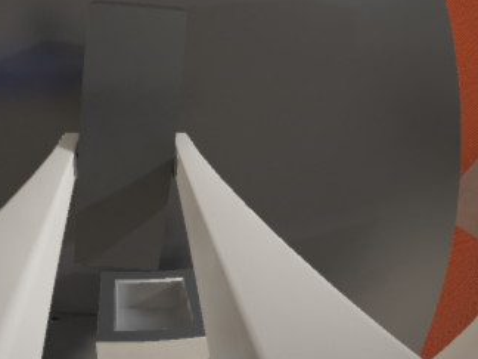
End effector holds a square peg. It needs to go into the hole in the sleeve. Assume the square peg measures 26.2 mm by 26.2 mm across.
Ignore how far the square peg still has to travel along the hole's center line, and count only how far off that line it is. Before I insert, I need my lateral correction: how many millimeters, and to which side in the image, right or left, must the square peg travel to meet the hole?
13.4 mm, right

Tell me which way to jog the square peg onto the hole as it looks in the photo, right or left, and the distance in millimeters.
Right, 13.4 millimeters

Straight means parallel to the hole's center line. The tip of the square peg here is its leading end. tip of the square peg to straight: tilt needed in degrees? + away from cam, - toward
+3.6°

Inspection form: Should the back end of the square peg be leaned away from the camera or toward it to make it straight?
The back end should be leaned 3.6° toward the camera.

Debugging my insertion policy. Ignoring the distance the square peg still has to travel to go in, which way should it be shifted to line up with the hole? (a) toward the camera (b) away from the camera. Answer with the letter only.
b

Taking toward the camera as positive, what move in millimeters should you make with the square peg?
-2.2 mm

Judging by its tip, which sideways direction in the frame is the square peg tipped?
Left

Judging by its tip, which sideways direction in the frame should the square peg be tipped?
Right
